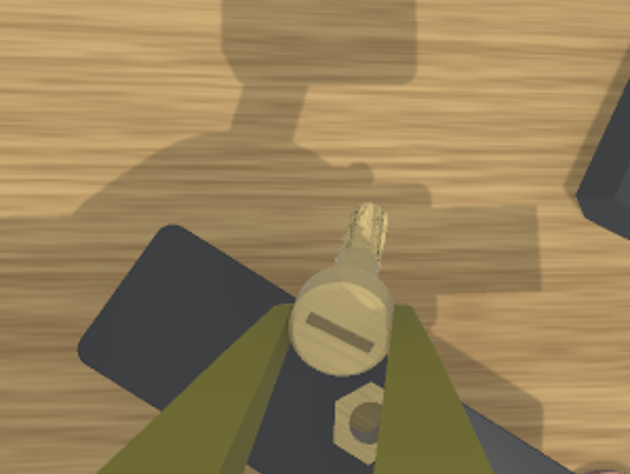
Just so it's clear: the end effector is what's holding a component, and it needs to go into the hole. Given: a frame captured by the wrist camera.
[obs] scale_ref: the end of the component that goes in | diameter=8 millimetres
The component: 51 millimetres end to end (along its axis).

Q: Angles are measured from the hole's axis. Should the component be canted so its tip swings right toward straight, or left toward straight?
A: Left
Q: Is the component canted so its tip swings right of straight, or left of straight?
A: Right
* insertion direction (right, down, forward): [-0.13, 0.16, 0.98]
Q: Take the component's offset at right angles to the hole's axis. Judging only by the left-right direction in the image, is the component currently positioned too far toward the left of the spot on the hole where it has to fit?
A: Yes
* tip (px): (368, 219)
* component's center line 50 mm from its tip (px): (340, 329)
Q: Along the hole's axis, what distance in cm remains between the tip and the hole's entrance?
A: Unclear from nearly end-on: probably 0.50 to 2.20 cm. A side view would help.
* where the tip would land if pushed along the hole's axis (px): (366, 229)
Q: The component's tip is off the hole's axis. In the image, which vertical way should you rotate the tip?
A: Down
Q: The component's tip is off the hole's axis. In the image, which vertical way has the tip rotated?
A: Up
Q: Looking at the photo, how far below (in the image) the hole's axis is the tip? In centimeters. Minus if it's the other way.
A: -4.20
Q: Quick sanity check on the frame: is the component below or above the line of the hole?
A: Above
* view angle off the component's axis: 19 deg
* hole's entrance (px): (369, 422)
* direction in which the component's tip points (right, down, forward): [0.00, -0.35, 0.94]
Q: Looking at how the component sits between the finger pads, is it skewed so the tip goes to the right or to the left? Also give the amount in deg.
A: 0 deg
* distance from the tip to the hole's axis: 4.20 cm
